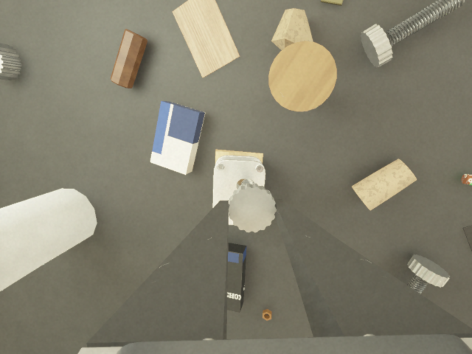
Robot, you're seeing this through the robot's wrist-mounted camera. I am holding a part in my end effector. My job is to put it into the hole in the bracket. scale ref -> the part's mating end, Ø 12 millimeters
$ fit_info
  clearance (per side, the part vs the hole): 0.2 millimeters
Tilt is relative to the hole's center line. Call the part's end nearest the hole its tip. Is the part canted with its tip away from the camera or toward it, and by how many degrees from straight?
Tip away from the camera, 3°

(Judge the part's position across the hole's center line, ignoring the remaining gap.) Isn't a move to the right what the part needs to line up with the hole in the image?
No

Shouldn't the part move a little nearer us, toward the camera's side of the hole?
No

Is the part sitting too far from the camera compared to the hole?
No

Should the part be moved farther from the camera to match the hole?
Yes
